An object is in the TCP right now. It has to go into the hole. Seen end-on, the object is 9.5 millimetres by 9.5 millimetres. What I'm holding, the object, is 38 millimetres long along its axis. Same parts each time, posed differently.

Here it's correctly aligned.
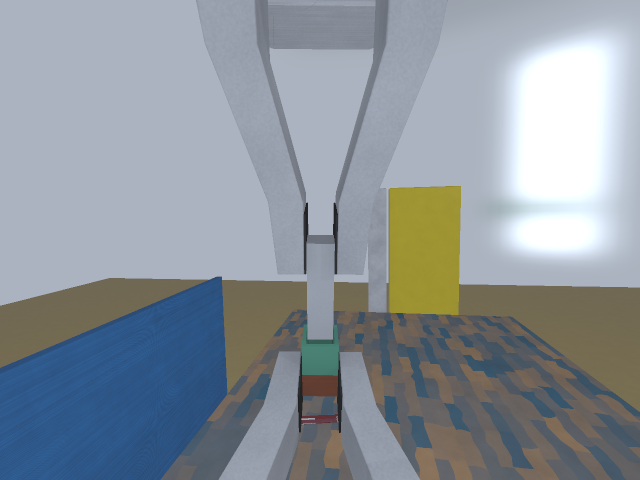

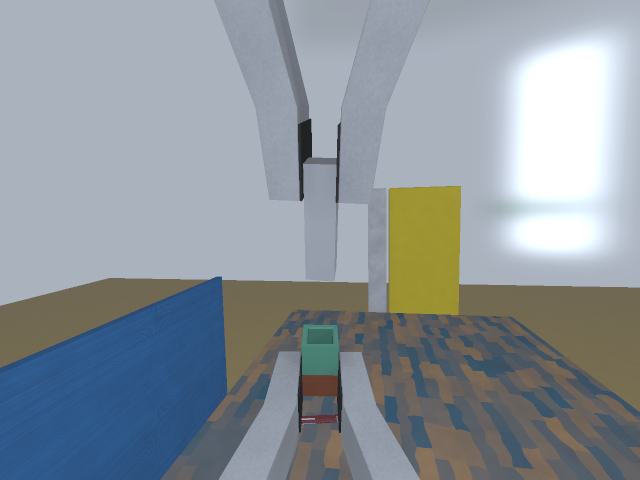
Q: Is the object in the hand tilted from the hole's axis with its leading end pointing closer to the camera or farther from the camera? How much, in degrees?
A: 7° farther
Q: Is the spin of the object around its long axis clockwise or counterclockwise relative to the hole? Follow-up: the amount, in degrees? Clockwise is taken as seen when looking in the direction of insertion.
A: 7° clockwise
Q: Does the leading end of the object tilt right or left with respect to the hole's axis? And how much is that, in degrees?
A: 0°
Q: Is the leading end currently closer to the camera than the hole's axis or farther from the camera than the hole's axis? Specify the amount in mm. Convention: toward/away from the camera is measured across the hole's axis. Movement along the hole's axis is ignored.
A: 5.3 mm closer
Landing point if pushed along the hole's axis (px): (321, 343)

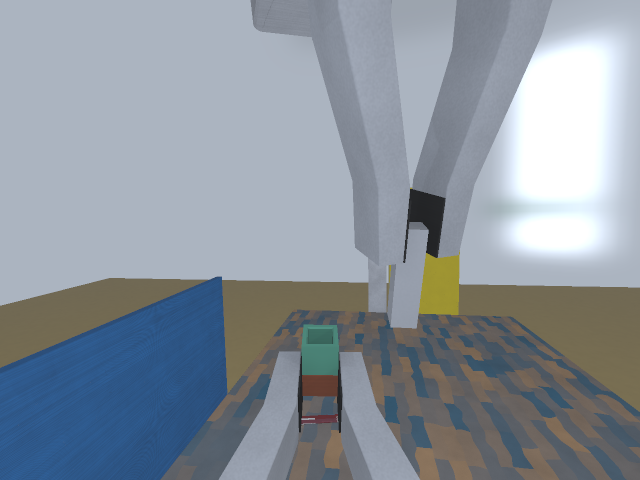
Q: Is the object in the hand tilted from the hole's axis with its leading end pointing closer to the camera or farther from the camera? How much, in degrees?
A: 0°
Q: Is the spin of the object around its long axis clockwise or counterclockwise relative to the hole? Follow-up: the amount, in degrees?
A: 4° clockwise
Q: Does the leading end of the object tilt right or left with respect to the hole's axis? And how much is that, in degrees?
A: 0°
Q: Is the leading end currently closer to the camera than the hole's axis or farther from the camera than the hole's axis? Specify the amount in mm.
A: 5.2 mm farther
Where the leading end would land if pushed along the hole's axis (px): (399, 334)

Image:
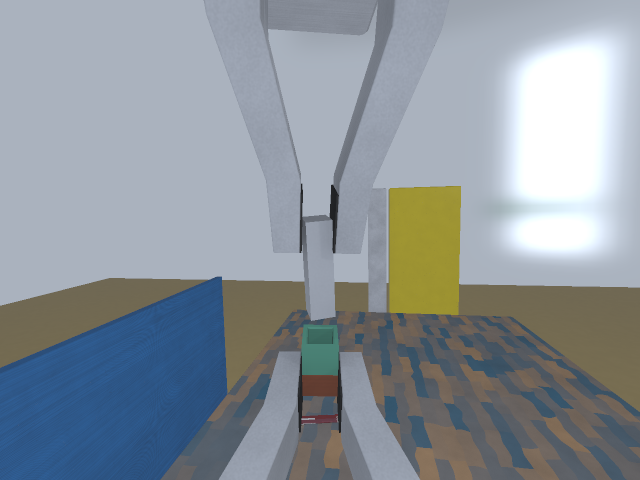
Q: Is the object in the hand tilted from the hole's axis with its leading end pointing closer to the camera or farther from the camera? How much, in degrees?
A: 2° closer
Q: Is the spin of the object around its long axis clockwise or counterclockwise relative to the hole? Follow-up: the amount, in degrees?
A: 14° counterclockwise
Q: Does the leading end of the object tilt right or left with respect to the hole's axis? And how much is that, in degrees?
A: 3° right
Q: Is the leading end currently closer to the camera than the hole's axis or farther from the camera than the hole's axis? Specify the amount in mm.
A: 3.8 mm farther
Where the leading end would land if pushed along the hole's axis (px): (320, 329)

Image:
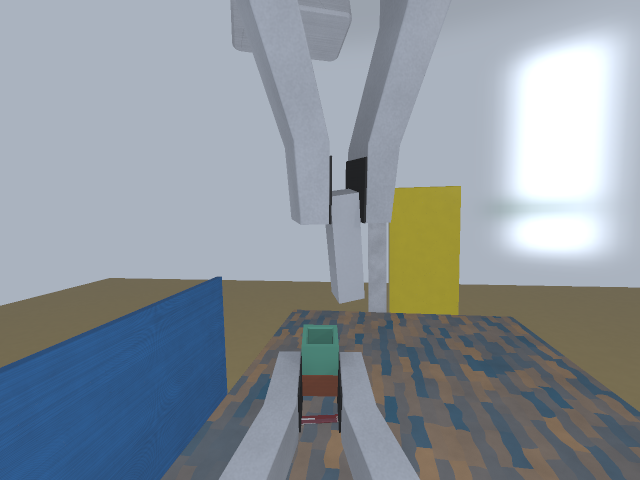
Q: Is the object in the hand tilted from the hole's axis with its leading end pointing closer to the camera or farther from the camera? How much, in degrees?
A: 0°
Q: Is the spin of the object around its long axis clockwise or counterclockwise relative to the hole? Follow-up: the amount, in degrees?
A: 14° counterclockwise
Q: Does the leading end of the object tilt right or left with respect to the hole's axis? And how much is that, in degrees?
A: 6° right
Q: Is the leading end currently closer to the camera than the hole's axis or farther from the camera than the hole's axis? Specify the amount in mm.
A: 0.5 mm closer
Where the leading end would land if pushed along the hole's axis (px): (346, 336)

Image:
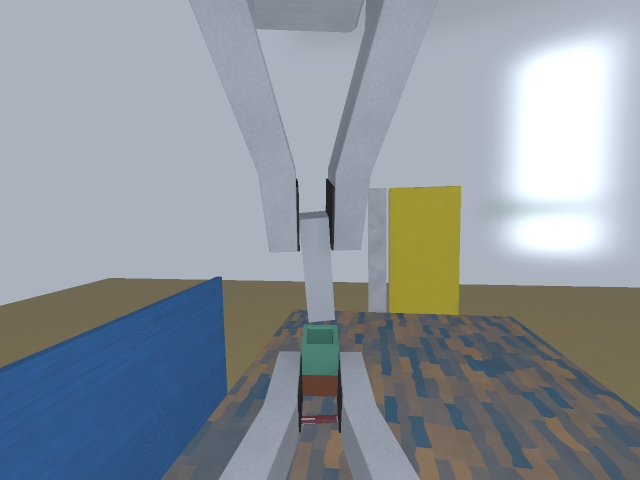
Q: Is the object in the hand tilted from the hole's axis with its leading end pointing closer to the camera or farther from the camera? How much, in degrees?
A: 0°
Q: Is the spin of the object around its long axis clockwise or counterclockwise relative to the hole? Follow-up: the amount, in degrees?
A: 5° counterclockwise
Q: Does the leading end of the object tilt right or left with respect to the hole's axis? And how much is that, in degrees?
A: 4° right
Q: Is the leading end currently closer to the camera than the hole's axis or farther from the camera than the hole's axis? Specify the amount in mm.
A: 2.0 mm closer
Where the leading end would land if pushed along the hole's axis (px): (320, 338)

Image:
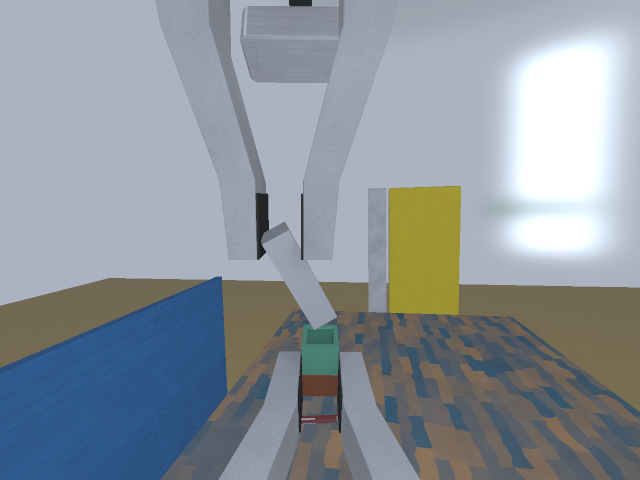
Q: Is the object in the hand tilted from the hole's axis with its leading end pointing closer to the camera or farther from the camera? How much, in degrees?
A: 8° farther
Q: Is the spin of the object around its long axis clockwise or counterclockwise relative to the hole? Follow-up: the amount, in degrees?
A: 14° counterclockwise
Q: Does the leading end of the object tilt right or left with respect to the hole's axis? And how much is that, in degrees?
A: 25° right
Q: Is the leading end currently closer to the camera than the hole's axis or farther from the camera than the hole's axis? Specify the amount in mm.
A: 2.0 mm closer
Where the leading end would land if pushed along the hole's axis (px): (322, 338)

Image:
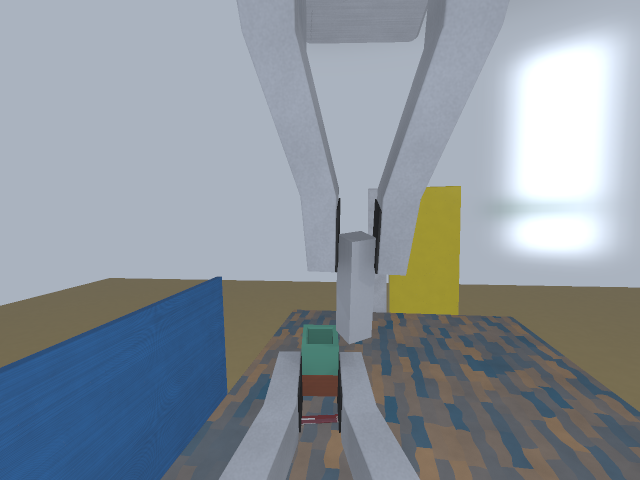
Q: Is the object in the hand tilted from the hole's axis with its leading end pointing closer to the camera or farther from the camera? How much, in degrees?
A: 1° closer
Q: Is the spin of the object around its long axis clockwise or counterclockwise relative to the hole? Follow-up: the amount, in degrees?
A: 26° counterclockwise
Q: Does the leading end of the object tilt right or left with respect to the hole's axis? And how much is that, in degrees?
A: 0°
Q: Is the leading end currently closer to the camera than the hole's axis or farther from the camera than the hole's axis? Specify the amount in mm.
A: 3.7 mm closer
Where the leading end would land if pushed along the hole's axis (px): (352, 342)
